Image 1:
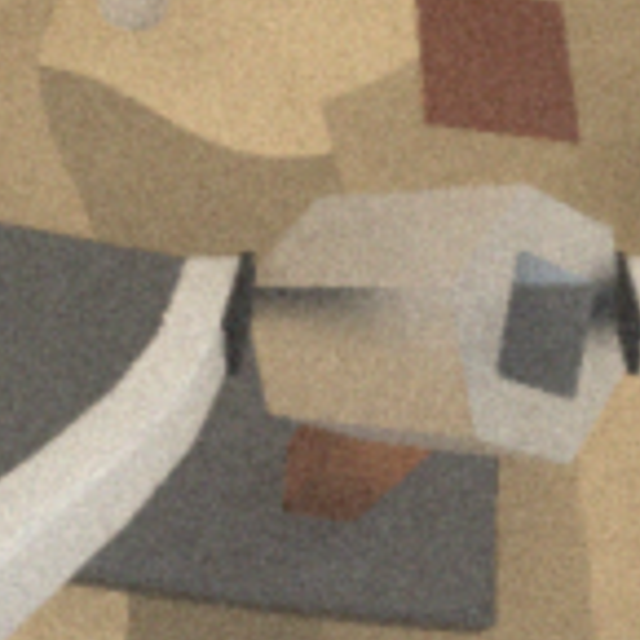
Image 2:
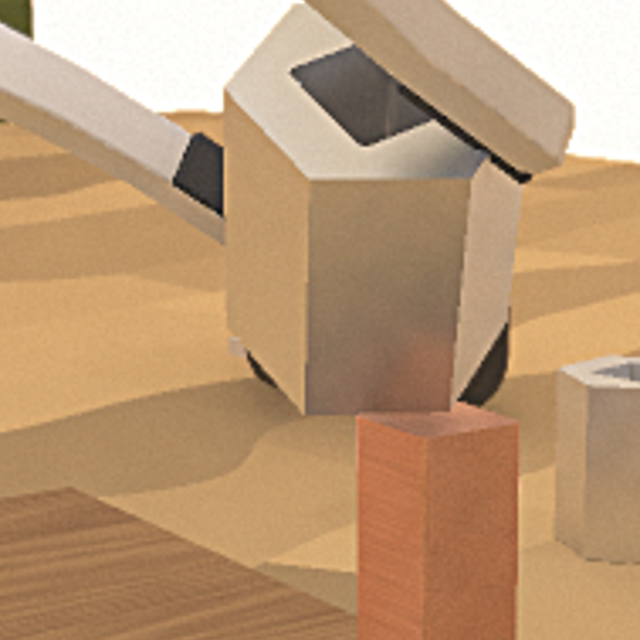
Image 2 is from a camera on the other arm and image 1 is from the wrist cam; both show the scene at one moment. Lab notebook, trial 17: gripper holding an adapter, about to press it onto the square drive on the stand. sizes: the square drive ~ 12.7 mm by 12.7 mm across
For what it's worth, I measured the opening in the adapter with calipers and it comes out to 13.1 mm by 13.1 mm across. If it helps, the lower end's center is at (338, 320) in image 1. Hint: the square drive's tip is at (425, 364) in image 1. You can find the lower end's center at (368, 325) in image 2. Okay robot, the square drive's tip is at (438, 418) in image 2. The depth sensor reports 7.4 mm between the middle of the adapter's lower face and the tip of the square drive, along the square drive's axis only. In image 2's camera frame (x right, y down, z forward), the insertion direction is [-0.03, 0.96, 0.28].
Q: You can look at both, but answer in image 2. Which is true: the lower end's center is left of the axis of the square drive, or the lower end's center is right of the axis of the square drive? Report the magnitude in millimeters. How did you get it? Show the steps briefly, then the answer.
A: Lower end at (368, 325), square drive at (438, 418)
Gap along the axis ≈ 7.4 mm
Pushed straight on, it lands at (368, 393)
Its miss has a component of 69.8 px left
Scale that way ≈ 9.45 px/mm
Offset = 69.8 / 9.45 = 7.4 mm
=> Left, 7.4 mm
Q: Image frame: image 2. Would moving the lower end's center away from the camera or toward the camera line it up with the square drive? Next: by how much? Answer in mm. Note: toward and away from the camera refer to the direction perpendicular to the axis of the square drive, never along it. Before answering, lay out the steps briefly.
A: Image 2: lower end at (368, 325), square drive at (438, 418)
Image 1: lower end at (338, 320), square drive at (425, 364)
Let g be the gap along the axis, d the offset away from image 2's camera, and s the offset to the right in image 2
s ≈ -7.4 mm
In image 2 it looks 9.8 mm out along the axis: 0.97 g + 0.23 d = 9.8
In image 1 it looks -11.3 mm across the axis (right is positive): -1.0 d = -11.3
Solving: g = 7.4 mm, d = 11.3 mm
=> Toward, 11.3 mm
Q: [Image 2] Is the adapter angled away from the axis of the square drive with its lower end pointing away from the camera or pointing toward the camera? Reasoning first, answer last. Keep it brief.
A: If it were straight, the adapter would be seen about 79° from end-on
It's seen about 45° from end-on
Its rear end leans 79 - 45 = 34° toward the camera, so its lower end points away from the camera
=> Away
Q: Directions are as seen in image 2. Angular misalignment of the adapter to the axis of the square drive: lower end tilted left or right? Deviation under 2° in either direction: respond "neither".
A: Left
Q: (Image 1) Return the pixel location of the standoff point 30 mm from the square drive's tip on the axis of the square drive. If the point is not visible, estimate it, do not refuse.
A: (512, 264)
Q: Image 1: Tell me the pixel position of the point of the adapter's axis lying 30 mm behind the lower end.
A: (528, 326)
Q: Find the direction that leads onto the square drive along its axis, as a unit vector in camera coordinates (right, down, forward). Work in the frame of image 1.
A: [-0.32, 0.51, 0.80]
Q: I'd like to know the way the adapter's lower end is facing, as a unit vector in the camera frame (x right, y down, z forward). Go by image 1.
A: [-0.71, 0.08, 0.70]
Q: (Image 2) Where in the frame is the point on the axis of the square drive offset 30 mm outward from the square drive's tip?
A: (440, 125)
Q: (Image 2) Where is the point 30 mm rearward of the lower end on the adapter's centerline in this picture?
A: (379, 107)
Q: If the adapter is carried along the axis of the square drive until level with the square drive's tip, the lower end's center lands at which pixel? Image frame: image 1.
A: (323, 343)
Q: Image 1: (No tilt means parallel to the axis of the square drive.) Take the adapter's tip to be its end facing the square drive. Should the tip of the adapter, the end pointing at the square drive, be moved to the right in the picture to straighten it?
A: Yes
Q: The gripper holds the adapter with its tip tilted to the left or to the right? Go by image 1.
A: The tip is tilted to the left.
